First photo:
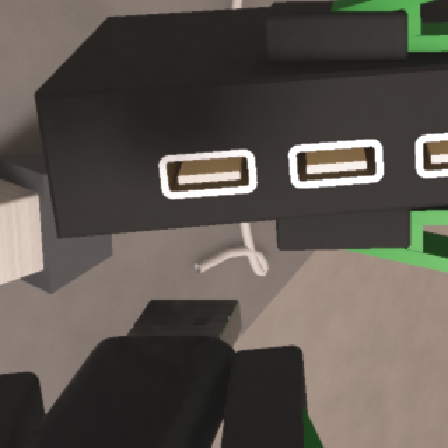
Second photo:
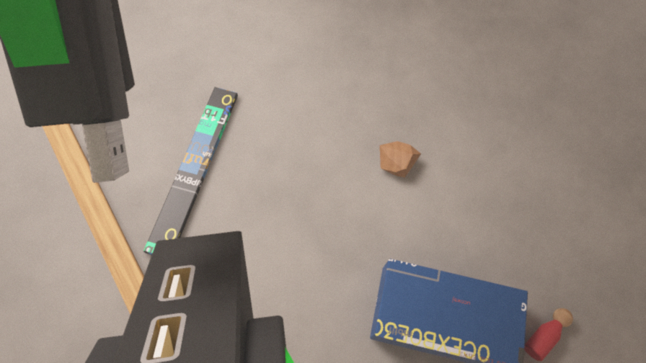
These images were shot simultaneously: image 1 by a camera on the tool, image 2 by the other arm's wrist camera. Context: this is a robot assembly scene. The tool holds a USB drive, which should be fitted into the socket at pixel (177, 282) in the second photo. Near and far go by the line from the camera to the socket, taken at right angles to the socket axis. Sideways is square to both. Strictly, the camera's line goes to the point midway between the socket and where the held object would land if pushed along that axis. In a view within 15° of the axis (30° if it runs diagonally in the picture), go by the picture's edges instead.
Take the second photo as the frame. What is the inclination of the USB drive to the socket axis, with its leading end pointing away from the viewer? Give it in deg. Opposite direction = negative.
-10

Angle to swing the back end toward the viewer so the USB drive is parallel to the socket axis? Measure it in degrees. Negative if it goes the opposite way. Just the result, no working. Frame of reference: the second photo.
10

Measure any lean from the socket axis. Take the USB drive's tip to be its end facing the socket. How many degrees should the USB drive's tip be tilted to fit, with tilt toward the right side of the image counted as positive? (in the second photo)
3°

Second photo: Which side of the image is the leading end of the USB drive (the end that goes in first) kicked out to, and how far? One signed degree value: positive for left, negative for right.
3°

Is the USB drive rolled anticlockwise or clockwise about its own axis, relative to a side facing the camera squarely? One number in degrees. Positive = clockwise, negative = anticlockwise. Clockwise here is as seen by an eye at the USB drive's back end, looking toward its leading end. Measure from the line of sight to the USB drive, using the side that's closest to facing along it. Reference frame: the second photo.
17

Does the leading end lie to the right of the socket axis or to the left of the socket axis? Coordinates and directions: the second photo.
left

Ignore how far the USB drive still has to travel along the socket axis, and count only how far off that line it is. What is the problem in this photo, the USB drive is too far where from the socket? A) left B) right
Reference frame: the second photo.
A
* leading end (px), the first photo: (196, 313)
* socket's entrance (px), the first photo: (208, 174)
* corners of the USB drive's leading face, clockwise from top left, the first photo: (150, 298), (239, 298), (242, 328), (154, 329)
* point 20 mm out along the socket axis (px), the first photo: (195, 226)
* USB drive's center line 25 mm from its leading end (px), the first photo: (128, 432)
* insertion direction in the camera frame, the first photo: [-0.12, -0.28, 0.95]
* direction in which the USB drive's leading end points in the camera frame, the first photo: [0.07, -0.29, 0.96]
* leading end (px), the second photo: (112, 177)
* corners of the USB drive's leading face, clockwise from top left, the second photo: (92, 183), (109, 174), (129, 171), (115, 180)
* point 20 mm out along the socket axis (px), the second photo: (162, 205)
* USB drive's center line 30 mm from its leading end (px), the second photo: (87, 32)
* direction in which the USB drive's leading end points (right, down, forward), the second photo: [0.09, 0.98, 0.18]
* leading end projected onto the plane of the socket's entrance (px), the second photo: (138, 287)
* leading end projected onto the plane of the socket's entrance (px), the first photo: (214, 227)

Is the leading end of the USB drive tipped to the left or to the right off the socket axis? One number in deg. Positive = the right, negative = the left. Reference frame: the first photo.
10

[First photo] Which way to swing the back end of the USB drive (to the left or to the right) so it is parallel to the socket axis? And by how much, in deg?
right, 10°
